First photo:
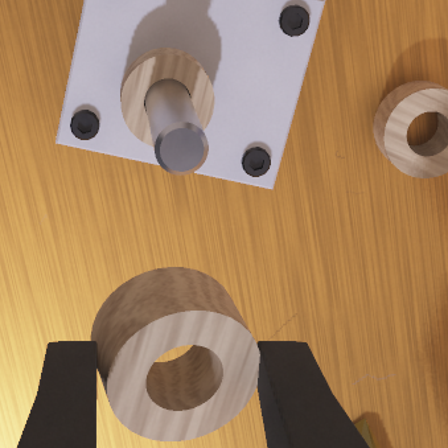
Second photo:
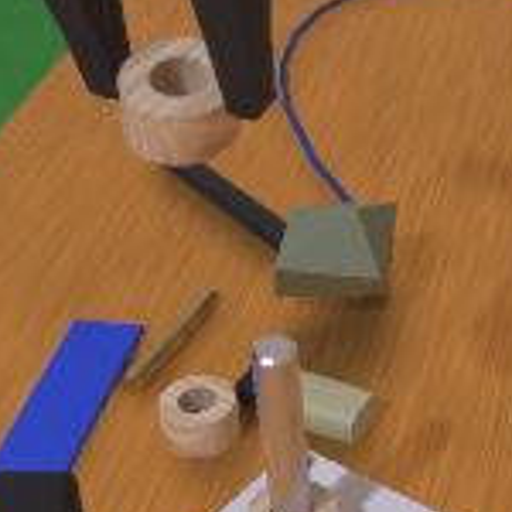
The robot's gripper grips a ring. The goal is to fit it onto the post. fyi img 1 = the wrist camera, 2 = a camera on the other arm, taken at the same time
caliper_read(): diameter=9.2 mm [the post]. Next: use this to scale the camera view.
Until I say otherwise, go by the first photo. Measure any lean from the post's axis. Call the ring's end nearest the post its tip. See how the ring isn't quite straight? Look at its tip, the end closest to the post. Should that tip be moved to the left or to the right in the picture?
Right

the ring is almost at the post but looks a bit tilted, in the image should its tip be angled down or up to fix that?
its tip should be angled down.

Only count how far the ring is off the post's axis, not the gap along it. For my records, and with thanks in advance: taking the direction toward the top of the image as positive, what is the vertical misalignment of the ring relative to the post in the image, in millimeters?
-12 mm

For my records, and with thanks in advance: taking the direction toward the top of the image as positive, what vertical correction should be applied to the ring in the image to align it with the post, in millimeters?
+12 mm

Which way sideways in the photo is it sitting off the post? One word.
left

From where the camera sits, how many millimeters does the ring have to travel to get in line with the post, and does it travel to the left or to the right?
6 mm, to the right
